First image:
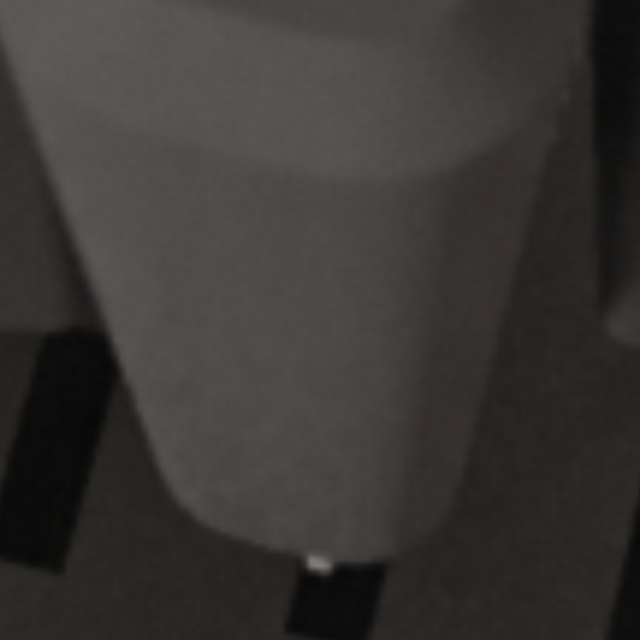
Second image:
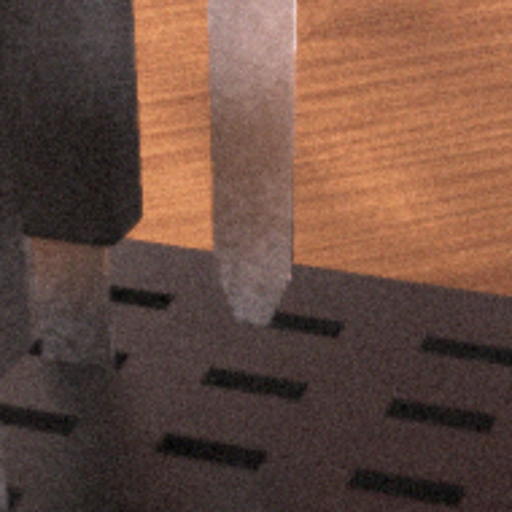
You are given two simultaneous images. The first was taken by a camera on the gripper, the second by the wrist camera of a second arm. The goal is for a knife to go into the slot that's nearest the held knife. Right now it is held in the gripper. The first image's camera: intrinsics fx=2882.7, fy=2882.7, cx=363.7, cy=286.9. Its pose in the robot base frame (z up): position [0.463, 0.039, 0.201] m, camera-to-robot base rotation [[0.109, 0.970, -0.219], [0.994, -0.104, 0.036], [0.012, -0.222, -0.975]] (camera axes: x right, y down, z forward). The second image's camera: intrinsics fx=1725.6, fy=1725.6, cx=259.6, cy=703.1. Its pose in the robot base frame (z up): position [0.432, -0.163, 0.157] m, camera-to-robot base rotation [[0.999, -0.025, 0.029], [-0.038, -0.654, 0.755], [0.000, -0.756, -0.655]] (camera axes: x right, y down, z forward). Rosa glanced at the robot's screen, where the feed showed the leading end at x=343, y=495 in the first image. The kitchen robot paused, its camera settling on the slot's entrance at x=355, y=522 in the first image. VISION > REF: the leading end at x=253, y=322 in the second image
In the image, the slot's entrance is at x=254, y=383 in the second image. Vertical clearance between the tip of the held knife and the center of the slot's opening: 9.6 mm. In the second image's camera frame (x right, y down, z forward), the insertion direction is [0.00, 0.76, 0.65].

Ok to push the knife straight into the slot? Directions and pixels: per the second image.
Yes. It's lined up and straight, so push it straight in.

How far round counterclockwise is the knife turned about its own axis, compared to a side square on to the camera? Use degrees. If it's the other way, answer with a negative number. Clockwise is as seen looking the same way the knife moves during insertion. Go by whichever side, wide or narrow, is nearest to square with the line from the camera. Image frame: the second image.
-19

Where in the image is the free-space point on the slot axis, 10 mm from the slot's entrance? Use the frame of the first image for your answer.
x=357, y=495

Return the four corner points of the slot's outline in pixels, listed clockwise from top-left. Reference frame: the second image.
x=210, y=366, x=309, y=383, x=299, y=401, x=198, y=384

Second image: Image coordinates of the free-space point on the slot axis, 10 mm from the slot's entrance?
x=254, y=317

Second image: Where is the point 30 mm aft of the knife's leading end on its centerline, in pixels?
x=252, y=100

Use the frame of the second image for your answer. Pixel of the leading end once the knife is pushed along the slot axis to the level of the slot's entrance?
x=253, y=386

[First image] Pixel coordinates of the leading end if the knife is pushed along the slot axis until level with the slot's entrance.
x=342, y=520

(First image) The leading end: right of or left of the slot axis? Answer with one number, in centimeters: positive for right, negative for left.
-0.1

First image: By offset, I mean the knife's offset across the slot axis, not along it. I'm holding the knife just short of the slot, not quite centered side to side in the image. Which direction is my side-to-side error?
Leftward.

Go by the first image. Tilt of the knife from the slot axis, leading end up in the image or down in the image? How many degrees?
0 degrees

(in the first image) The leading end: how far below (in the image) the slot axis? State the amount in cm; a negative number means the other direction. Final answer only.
0.0
